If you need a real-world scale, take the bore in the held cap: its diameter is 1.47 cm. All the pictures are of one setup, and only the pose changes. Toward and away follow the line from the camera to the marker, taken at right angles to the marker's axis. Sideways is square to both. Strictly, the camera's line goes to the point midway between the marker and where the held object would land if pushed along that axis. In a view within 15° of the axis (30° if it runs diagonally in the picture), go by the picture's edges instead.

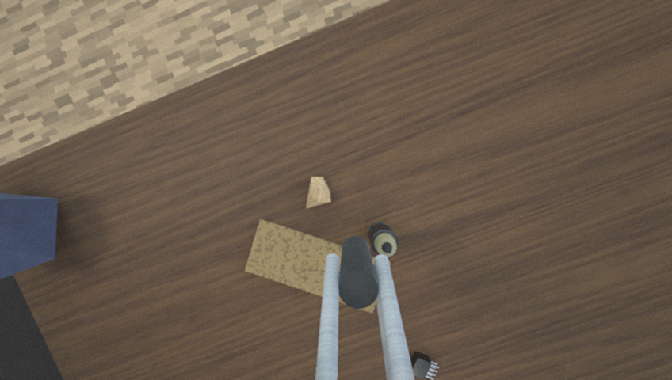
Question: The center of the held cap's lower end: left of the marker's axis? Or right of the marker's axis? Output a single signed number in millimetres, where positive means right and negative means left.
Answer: -19.2

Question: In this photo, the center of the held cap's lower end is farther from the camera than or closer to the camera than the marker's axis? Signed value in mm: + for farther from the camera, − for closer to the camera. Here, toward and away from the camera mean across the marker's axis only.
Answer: -7.2
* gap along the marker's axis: 0.4 mm

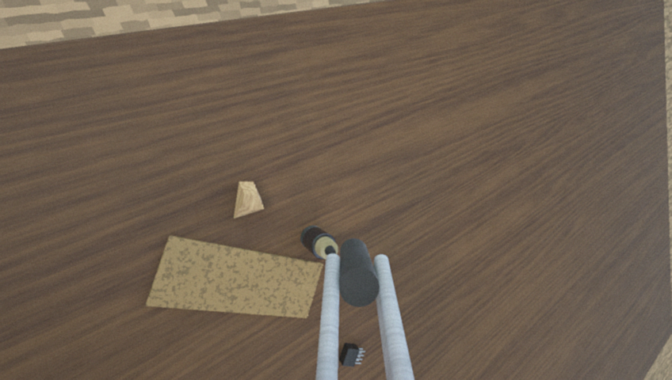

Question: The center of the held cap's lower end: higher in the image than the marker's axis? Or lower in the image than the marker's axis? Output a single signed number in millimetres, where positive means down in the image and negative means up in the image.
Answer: -8.1

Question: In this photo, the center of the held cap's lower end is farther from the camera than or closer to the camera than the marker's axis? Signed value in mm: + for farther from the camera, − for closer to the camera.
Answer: 6.4
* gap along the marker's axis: 9.2 mm

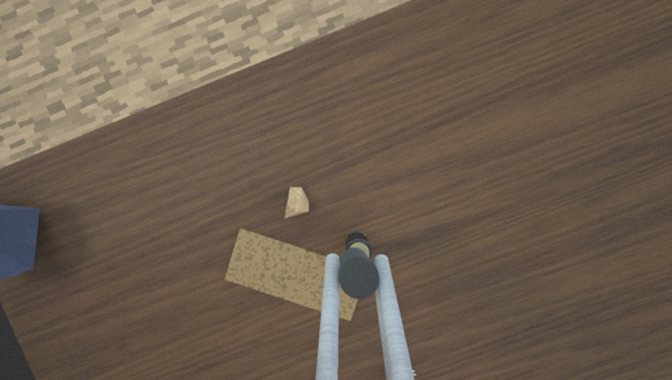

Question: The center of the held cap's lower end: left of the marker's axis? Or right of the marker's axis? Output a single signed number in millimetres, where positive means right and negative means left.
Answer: -4.2

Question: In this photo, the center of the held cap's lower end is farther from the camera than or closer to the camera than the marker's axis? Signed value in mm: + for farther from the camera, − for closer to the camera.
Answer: -1.3
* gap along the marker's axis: 5.2 mm

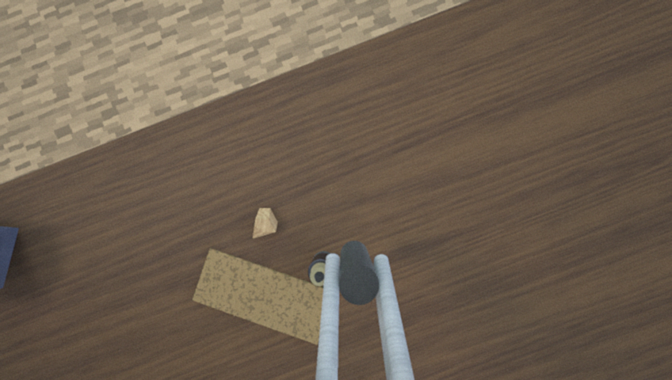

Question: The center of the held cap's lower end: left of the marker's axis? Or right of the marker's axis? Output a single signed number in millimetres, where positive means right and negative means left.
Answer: 20.7

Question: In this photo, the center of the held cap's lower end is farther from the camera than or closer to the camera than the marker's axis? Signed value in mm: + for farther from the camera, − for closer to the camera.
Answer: -20.8
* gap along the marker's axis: 6.7 mm

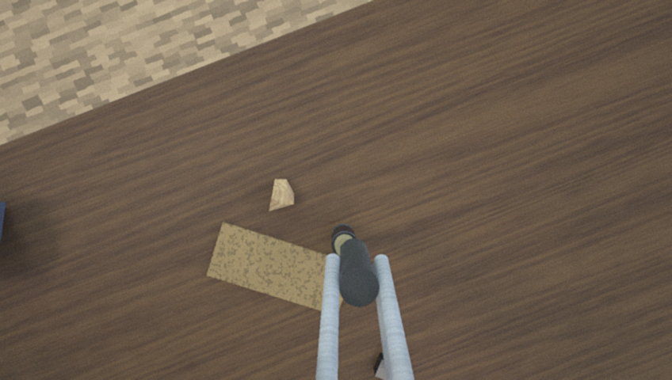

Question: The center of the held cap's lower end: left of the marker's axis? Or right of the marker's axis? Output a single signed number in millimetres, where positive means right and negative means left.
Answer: 4.7
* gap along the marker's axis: 1.3 mm

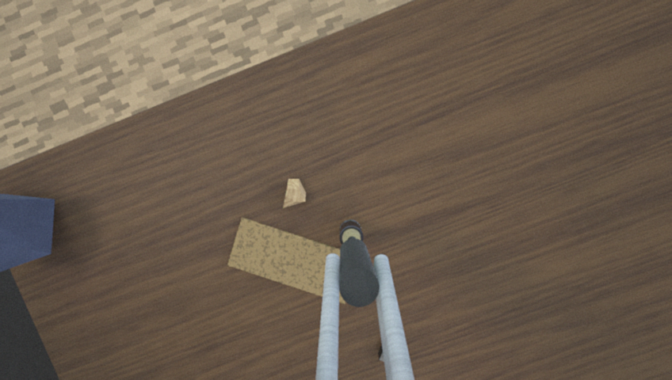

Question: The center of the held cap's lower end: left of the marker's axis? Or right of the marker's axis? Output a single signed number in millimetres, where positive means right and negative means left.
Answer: 0.0

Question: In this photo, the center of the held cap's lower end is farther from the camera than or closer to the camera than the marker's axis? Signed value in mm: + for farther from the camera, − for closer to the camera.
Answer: 0.0

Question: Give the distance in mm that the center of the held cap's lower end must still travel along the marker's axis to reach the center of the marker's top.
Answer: Unclear from this far: probably 11 to 29 mm. A closer look would help.

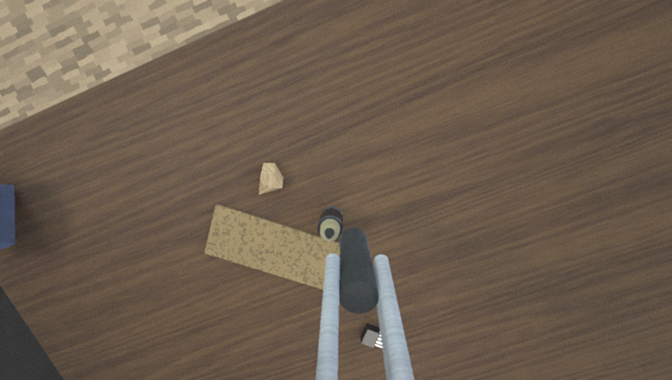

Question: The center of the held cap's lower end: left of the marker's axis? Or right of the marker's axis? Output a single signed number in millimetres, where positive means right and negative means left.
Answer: 15.7

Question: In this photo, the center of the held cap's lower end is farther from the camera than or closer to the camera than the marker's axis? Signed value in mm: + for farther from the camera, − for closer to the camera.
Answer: -0.8
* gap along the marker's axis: 8.1 mm

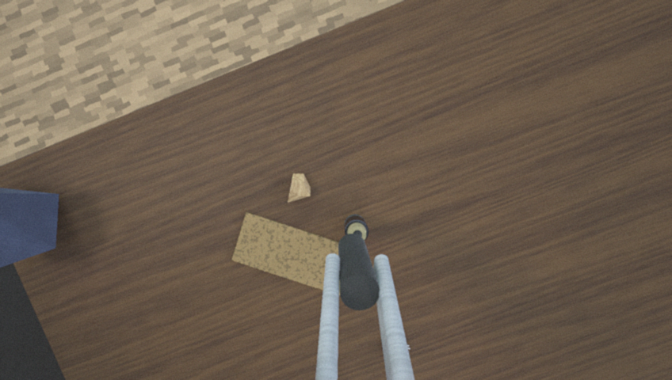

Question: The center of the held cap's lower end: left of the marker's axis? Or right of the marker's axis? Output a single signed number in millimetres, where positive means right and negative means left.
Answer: -5.2

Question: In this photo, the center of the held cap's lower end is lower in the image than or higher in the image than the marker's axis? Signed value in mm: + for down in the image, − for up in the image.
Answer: 1.2

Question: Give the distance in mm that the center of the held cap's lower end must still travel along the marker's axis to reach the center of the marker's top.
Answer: Unclear when looking along the axis: probably 11 to 29 mm. A side view would settle it.
